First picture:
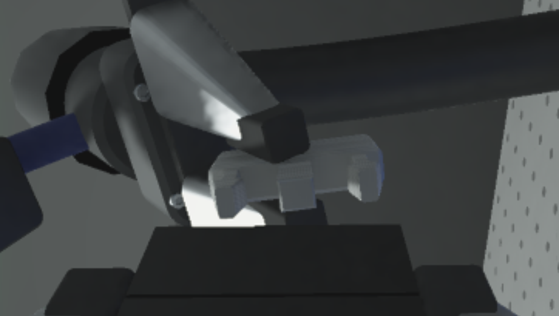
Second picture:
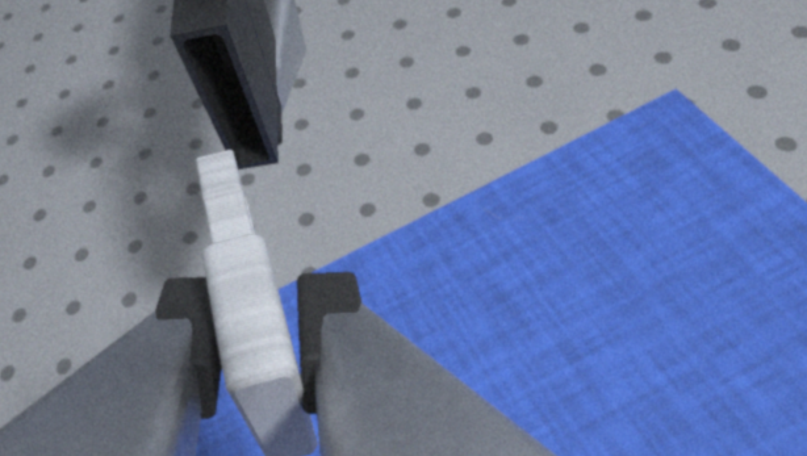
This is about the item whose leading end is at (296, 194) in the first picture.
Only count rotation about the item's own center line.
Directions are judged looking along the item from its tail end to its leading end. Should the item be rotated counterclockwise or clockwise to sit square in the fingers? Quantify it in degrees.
Clockwise, 6°
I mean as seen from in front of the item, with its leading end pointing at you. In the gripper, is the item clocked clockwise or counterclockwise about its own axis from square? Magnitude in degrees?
Clockwise, 6°
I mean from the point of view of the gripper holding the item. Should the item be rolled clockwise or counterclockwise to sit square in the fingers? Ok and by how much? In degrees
Clockwise, 6°
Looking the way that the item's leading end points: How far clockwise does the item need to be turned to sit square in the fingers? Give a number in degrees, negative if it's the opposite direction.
6
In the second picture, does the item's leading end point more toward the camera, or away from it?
Away
